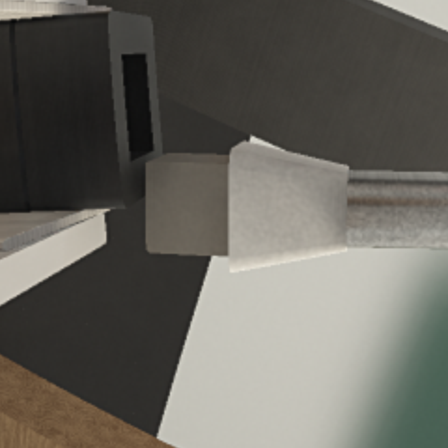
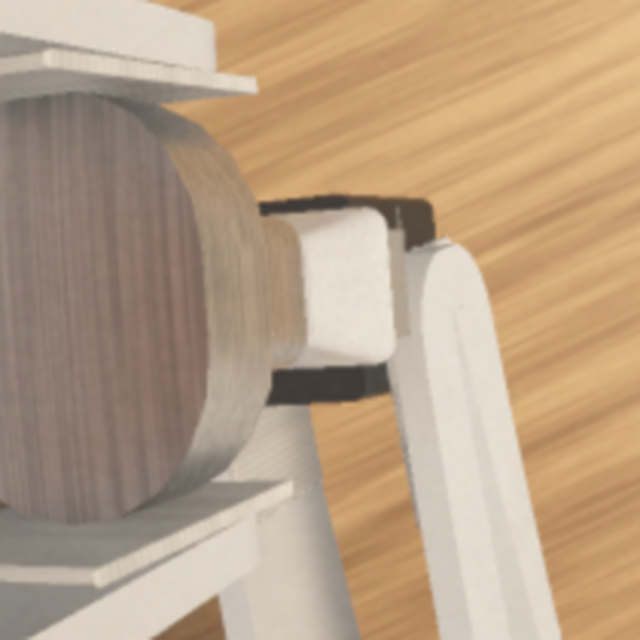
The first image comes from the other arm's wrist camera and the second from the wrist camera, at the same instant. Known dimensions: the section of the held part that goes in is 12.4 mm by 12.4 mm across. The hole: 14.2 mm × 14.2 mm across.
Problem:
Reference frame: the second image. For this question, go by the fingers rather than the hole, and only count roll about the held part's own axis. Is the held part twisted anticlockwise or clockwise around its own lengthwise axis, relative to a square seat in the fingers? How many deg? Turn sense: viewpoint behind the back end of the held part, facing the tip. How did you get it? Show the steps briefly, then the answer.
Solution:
Across its tip, its midline runs from (356, 236) to (364, 335)
Square in the fingers, that would run from (356, 236) to (364, 335)
So it's rolled about 0°
So: 0 deg
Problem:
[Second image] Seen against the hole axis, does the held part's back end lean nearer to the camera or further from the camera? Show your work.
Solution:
If it were straight, the held part would be seen about 28° from end-on
It's seen about 22° from end-on
Its back end leans 28 - 22 = 6° nearer to the camera, so its tip points further from the camera
So: nearer
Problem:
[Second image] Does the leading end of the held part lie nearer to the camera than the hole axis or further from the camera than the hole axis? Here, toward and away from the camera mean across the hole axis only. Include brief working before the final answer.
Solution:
The second image: tip at (360, 286), hole at (268, 303)
The first image: tip at (155, 200), hole at (138, 104)
Let g be the gap along the axis, d the offset away from the second image's camera, and s the offset downward in the second image
s ≈ -1.3 mm
In the second image it looks -11.2 mm out along the axis: 0.52 g + 0.86 d + 0.01 s = -11.2
In the first image it looks 1.3 mm out along the axis: 0.97 g - 0.01 d - 0.25 s = 1.3
Solving: g = 0.9 mm, d = -13.5 mm
So: nearer
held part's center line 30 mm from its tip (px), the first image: (368, 208)
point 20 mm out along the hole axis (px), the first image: (280, 94)
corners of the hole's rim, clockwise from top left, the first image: (121, 53), (146, 53), (154, 150), (130, 161)
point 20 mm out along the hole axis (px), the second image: (178, 311)
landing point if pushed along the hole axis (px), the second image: (363, 285)
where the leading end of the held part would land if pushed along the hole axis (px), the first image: (149, 200)
